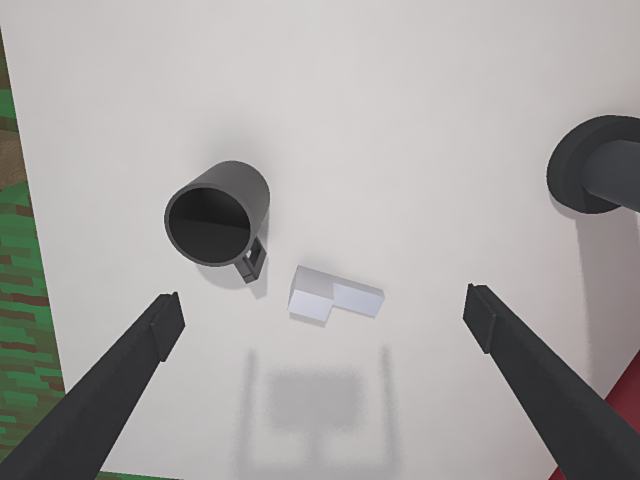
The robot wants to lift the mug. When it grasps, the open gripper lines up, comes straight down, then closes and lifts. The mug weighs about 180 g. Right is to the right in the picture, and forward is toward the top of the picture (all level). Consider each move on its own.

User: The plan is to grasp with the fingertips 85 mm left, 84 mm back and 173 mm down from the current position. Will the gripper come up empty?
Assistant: No

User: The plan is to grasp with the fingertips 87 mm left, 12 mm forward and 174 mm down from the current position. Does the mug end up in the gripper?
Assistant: No

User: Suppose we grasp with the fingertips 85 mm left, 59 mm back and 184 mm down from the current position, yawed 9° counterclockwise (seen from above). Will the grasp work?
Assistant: Yes.

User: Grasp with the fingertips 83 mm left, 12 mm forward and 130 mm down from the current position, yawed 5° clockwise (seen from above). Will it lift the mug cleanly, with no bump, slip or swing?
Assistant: No.

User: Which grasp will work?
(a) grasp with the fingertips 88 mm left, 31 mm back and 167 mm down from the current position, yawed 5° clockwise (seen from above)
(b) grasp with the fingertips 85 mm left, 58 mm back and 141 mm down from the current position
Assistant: (a)

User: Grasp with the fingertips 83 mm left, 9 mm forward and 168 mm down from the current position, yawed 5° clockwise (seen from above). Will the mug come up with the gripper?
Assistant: No.

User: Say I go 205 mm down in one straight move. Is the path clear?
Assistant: No

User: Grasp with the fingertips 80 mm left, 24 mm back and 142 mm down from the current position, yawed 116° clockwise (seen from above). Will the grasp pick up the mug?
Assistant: Yes

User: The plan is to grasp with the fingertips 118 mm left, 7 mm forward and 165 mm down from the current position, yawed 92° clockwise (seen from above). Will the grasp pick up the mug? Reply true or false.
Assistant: false

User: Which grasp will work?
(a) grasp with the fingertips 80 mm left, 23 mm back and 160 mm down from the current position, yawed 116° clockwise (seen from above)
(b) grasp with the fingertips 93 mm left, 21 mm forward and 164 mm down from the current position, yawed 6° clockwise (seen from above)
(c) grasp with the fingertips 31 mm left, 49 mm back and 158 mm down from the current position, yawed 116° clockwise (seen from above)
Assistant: (a)
